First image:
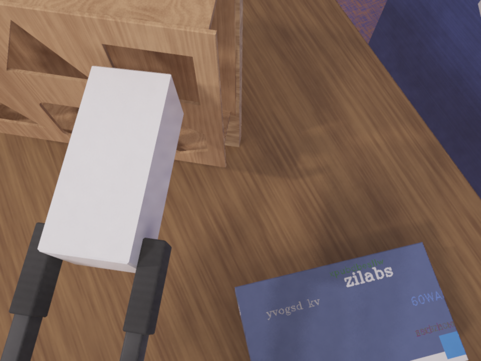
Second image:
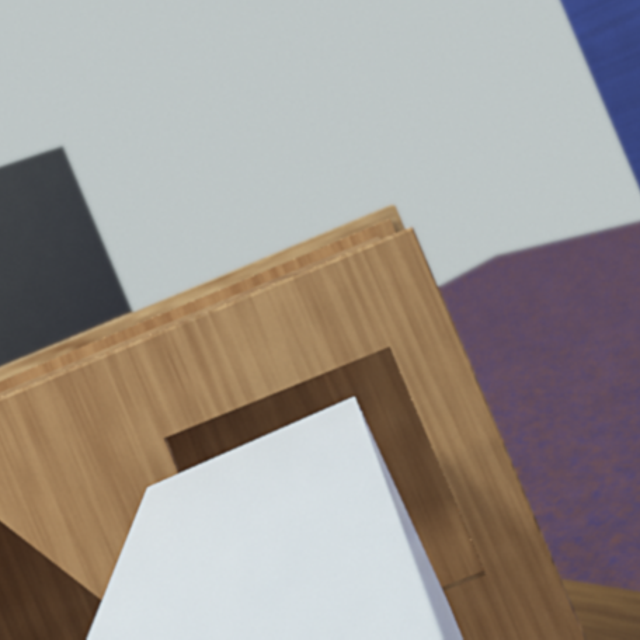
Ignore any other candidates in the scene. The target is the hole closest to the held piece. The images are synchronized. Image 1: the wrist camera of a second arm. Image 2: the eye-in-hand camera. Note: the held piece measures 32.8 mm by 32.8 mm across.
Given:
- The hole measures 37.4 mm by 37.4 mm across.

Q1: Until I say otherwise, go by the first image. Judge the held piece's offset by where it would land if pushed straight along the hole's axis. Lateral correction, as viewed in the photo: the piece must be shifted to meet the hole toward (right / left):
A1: Right

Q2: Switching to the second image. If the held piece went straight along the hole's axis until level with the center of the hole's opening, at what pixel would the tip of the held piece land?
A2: (297, 527)

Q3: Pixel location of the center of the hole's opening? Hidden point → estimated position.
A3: (323, 505)

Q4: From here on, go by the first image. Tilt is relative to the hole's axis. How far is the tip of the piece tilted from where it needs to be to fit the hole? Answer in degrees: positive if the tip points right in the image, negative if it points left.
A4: -2°

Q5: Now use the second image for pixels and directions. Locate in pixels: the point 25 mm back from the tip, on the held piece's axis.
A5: (302, 624)

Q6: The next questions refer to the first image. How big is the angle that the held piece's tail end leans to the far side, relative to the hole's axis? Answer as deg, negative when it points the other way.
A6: +1

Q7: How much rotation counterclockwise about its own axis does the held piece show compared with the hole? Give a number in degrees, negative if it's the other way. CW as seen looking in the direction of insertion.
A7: +2

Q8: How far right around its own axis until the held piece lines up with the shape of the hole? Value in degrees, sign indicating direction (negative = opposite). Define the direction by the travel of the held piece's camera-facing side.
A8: +2

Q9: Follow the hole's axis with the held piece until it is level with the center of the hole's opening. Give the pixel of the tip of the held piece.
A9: (145, 77)

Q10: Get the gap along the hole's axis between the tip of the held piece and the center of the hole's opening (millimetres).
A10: 6.5 mm

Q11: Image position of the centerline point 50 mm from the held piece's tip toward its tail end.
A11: (114, 198)

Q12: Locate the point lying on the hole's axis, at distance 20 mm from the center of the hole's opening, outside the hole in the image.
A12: (144, 116)

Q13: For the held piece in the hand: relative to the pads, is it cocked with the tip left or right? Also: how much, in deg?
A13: 0 deg

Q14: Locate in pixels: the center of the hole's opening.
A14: (155, 77)

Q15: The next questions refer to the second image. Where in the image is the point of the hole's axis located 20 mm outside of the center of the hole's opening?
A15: (326, 556)

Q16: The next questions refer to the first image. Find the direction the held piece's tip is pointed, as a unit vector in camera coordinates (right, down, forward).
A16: [0.14, -0.94, 0.32]

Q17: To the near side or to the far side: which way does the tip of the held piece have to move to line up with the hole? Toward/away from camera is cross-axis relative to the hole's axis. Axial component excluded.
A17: Near side

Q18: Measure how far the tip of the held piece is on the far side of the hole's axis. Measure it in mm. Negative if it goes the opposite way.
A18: +3.1

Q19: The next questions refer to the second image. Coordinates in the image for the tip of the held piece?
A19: (297, 542)

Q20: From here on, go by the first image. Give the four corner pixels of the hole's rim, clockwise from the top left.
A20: (101, 43), (192, 56), (200, 105), (124, 94)

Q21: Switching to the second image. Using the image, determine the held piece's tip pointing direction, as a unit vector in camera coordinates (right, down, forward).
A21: [0.04, -0.05, 1.00]

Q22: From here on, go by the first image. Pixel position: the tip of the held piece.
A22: (141, 90)
